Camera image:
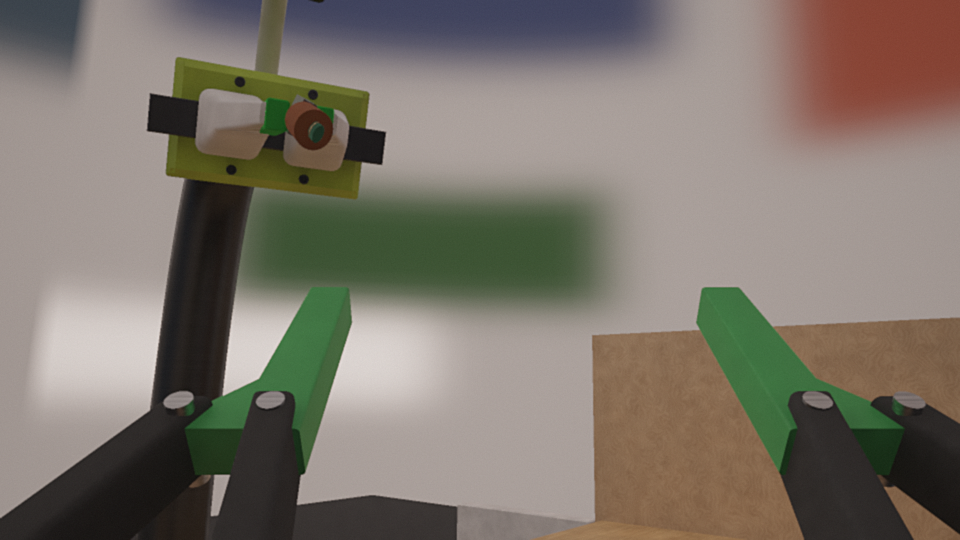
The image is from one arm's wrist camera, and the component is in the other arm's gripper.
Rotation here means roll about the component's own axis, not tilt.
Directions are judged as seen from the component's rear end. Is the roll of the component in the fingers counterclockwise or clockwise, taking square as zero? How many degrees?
Counterclockwise, 18°

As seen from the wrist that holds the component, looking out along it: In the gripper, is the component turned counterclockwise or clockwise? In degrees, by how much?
Counterclockwise, 18°

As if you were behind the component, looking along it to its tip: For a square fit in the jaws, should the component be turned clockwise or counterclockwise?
Clockwise
